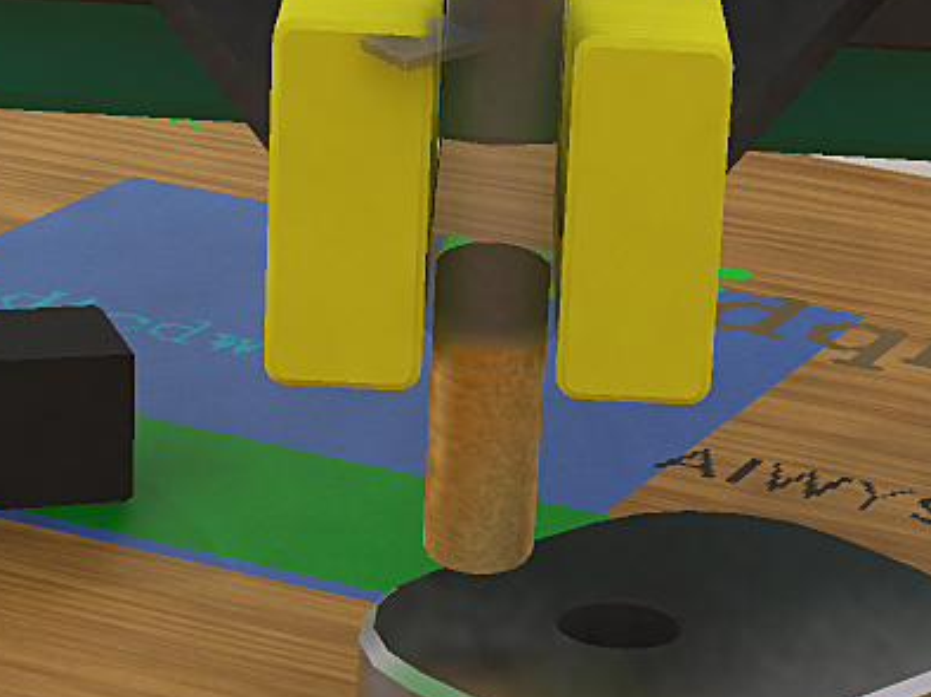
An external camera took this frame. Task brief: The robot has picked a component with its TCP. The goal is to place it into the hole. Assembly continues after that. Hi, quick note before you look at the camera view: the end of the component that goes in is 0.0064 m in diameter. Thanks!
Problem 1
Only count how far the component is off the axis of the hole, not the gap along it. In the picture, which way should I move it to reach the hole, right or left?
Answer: right
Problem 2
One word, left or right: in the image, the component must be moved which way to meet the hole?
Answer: right
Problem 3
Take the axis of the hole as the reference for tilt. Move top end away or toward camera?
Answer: away
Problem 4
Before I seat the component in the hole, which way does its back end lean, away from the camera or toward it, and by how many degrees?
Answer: Toward the camera, by 8 degrees.
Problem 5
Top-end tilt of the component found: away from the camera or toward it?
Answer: The top end is tilted 8° toward the camera.
